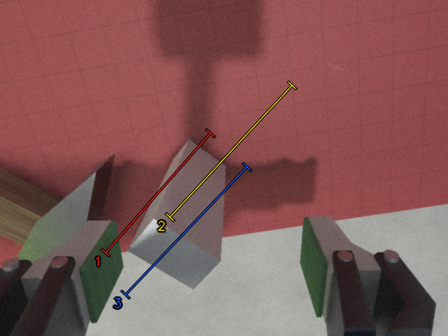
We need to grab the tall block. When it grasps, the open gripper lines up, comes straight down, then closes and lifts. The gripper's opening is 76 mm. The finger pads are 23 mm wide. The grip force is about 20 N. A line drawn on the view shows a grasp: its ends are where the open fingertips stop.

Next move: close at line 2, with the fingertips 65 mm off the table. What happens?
A finger hits the tall block on the way in.
